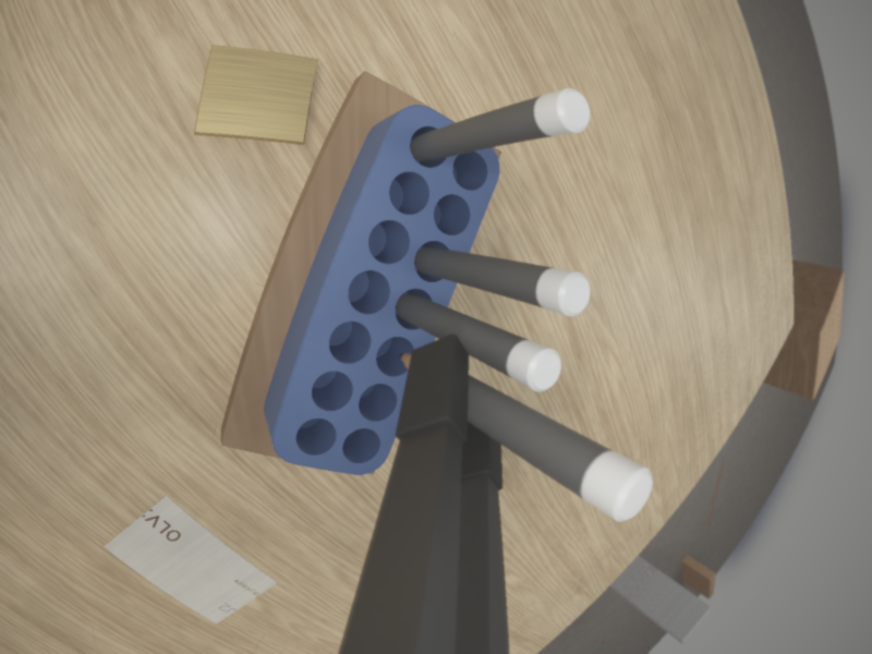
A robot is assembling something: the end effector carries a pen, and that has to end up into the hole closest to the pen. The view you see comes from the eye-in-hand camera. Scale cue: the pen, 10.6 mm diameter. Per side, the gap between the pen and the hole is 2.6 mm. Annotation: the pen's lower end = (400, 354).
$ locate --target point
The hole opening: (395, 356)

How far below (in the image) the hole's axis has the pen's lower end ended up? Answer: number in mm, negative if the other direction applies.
-5.3
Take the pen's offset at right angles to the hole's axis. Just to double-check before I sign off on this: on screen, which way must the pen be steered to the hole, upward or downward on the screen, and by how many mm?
Downward, 5.3 mm
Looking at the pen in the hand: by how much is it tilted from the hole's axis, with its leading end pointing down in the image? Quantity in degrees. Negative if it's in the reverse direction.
1
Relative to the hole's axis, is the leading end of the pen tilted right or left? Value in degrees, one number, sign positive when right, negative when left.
-1
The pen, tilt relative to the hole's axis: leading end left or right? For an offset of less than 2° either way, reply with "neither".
neither
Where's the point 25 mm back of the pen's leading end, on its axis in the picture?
(434, 376)
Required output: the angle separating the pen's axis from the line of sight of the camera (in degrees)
29°
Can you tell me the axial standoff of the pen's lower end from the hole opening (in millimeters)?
12.6 mm
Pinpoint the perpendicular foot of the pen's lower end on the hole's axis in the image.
(409, 367)
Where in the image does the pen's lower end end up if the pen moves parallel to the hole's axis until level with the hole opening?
(387, 344)
